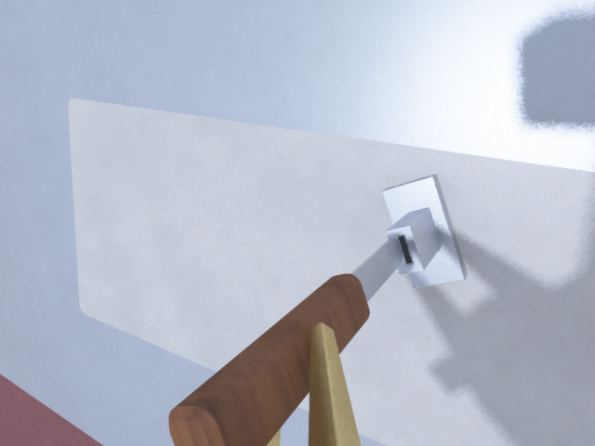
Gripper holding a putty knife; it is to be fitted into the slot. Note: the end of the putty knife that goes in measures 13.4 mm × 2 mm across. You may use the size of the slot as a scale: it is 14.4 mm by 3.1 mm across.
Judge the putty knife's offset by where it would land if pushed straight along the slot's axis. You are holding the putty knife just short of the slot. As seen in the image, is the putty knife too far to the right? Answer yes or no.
No

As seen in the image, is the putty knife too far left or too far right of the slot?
Too far left

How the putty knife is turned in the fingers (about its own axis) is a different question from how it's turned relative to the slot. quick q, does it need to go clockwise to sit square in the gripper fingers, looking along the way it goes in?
no

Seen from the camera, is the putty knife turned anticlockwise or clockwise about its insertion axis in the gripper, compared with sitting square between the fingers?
Clockwise

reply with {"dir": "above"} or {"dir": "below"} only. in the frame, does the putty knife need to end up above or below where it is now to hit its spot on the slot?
{"dir": "below"}
